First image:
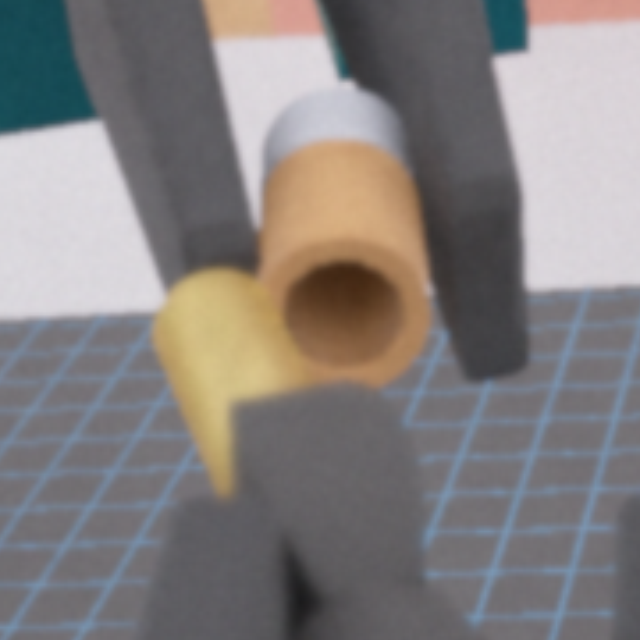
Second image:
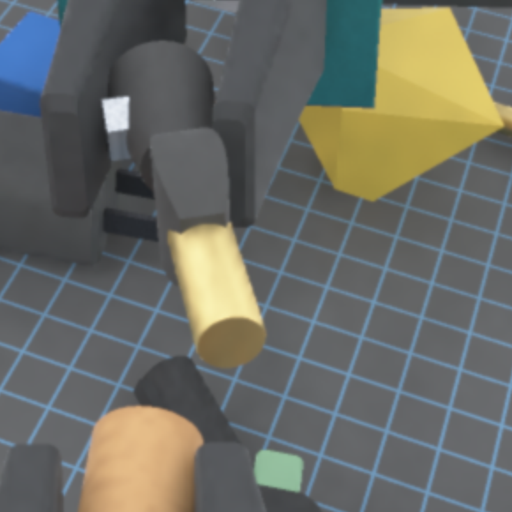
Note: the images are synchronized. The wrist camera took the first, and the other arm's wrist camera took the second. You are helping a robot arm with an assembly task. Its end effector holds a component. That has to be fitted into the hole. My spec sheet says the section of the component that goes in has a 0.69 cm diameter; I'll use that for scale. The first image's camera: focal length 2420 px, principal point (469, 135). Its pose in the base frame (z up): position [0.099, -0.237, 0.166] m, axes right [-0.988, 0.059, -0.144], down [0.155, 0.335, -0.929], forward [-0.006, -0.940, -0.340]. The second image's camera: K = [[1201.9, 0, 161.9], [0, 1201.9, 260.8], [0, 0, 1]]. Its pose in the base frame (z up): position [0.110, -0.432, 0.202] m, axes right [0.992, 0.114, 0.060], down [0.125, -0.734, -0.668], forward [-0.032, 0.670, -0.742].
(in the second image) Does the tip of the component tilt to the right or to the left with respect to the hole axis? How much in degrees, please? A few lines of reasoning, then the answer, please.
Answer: Tip at (231, 342)
30 mm back along its center line: (180, 167)
If it were straight, that would be at (250, 143)
The difference has a component of 66.6 px to the left
At about 8.83 px/mm, that's 66.6 / 8.83 = 7.5 mm
Its rear end leans asin(7.5 / 30) = 14° that way, so its tip points to the right
Answer: right, 14°
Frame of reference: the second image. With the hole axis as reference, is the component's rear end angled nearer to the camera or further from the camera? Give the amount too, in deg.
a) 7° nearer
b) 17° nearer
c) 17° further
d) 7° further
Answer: d
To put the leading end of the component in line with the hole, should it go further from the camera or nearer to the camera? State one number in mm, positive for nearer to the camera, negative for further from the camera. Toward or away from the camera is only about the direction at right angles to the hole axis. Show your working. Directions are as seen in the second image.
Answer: The second image: tip at (231, 342), hole at (147, 441)
The first image: tip at (212, 321), hole at (343, 316)
Let g be the gap along the axis, d the offset away from the second image's camera, and s the offset to the right in the second image
s ≈ 6.7 mm
In the second image it looks 10.3 mm out along the axis: 0.81 g - 0.59 d + 0.02 s = 10.3
In the first image it looks 0.0 mm out along the axis: 0.45 g + 0.89 d + 0.11 s = 0.0
Solving: g = 8.7 mm, d = -5.2 mm
Answer: -5.2
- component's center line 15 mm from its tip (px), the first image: (283, 473)
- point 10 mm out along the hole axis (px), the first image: (346, 397)
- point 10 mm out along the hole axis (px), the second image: (160, 360)
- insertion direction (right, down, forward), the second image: [-0.11, 0.70, -0.71]
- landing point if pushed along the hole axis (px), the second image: (224, 415)
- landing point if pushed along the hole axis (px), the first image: (217, 254)
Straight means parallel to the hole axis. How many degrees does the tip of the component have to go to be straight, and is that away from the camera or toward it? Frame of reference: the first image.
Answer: 5°, away from the camera
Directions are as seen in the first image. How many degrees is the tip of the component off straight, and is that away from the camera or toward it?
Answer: 5°, toward the camera
